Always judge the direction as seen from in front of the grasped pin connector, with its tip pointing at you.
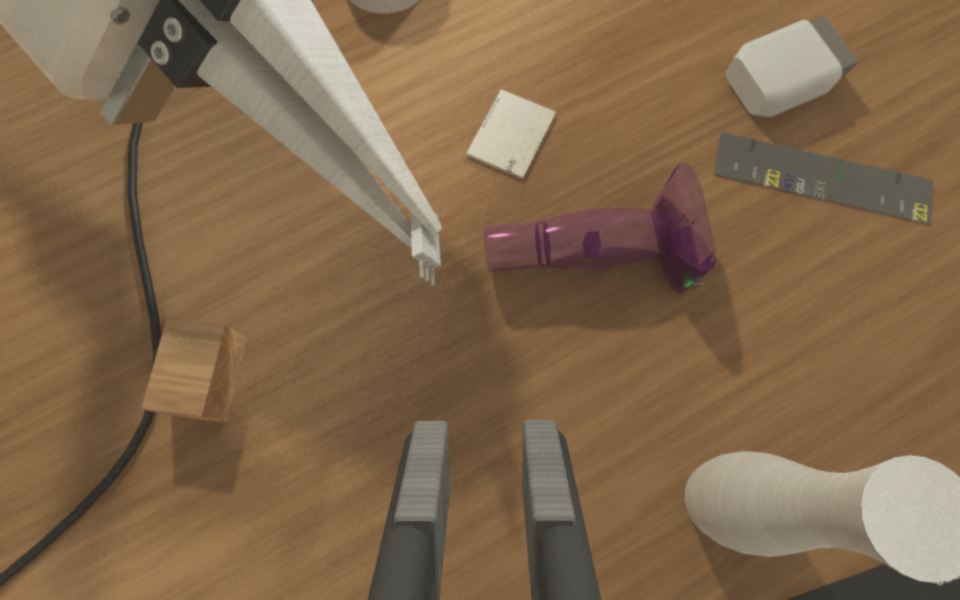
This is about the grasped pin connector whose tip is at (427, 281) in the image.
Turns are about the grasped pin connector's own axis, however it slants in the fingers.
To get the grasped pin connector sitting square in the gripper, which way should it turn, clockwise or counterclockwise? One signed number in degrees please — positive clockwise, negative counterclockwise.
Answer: -14

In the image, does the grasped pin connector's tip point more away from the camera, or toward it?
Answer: toward
